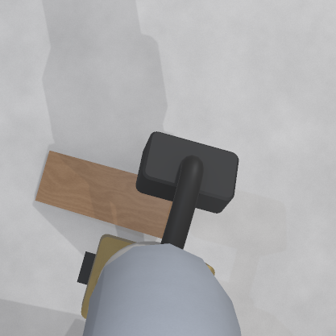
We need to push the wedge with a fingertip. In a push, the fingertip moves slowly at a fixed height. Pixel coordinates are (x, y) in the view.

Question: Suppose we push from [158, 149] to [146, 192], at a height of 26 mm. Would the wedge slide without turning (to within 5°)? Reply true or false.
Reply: false
